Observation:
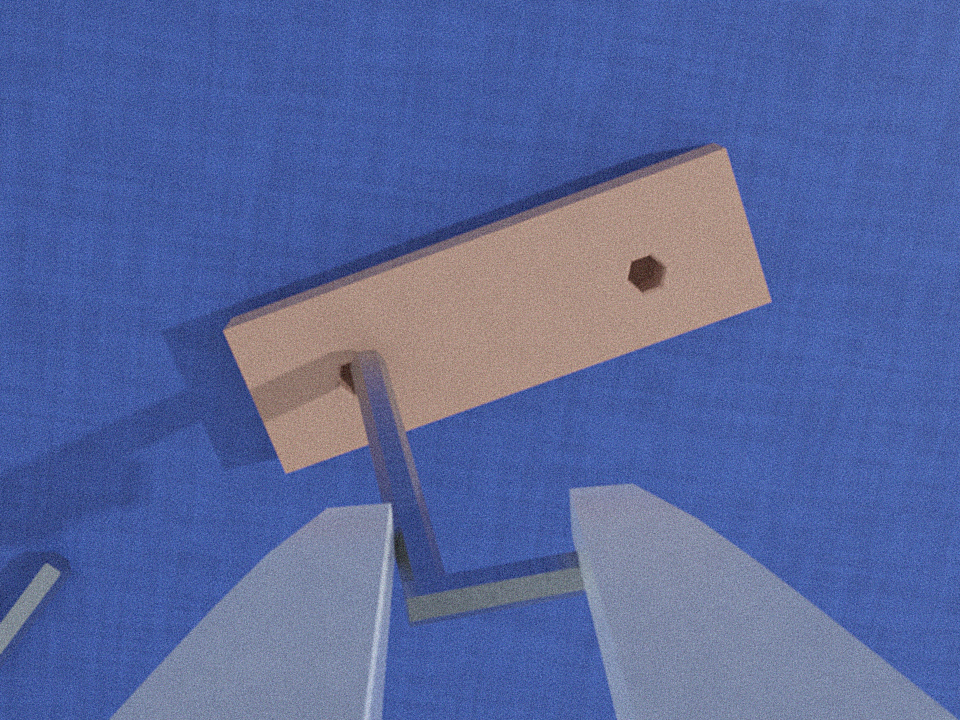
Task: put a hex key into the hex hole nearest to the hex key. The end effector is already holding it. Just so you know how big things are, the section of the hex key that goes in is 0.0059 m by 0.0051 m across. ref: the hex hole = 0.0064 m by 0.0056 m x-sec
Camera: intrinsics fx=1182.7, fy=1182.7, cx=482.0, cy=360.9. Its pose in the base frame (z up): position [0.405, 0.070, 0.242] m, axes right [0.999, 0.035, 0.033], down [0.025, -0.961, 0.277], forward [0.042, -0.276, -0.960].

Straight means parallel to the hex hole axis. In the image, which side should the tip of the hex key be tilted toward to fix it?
Right

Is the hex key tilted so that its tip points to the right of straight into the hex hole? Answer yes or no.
no

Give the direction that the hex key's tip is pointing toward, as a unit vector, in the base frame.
[-0.20, 0.28, -0.94]

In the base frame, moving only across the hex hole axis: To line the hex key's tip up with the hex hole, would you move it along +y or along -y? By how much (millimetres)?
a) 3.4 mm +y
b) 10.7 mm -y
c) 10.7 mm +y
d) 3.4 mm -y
d

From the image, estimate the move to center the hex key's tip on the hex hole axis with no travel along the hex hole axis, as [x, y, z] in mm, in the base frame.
[-2.0, -3.4, 0.0]

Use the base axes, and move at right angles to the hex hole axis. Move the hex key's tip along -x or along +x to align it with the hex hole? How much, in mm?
-x, 2.0 mm

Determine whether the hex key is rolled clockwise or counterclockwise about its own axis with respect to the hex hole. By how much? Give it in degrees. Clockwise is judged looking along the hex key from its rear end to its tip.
Clockwise, 16 degrees

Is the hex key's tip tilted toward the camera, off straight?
Yes.

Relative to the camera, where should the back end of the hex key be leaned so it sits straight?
Toward the camera

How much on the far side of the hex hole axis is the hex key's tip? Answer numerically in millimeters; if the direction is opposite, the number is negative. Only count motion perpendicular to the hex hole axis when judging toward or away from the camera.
-3.7

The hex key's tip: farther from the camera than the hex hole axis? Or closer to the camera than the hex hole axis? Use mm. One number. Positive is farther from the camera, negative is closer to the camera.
-3.7

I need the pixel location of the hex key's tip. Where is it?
[367, 362]

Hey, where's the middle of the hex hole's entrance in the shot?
[355, 378]

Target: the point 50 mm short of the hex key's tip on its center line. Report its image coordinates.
[420, 566]

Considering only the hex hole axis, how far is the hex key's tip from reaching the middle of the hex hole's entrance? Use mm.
2.0 mm

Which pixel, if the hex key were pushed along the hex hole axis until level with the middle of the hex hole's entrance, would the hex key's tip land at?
[368, 359]

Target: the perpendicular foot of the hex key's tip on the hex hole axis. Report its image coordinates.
[354, 381]

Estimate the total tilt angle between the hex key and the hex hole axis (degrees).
20 degrees
